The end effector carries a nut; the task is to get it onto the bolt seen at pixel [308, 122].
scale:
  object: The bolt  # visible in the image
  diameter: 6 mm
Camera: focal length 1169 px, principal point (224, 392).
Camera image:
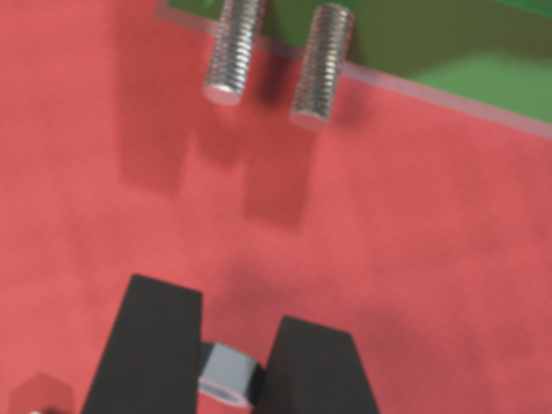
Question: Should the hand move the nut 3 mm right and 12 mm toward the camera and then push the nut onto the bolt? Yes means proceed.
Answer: No. That move goes the wrong way. Tilt the nut's rear end 9° right, pivoting on its leading end. Shift the nut 3 mm right and 12 mm away from the camera. Then guide it straight on.
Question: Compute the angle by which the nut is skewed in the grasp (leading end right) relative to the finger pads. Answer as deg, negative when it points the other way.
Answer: 9
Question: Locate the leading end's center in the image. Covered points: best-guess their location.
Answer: (231, 355)
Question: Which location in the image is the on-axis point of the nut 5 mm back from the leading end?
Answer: (216, 391)
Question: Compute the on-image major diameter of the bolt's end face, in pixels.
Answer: 40 px
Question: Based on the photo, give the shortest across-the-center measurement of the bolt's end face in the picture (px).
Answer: 17 px
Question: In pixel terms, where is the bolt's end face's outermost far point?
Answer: (306, 130)
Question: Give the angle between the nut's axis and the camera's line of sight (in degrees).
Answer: 78°
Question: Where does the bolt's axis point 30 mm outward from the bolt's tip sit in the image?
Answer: (259, 319)
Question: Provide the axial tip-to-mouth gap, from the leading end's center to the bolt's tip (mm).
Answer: 38 mm
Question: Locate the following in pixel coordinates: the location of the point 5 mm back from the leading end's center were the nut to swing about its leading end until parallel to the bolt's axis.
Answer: (222, 393)
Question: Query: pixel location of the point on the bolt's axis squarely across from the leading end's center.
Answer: (245, 377)
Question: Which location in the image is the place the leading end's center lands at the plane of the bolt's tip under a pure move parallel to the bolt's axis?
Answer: (299, 82)
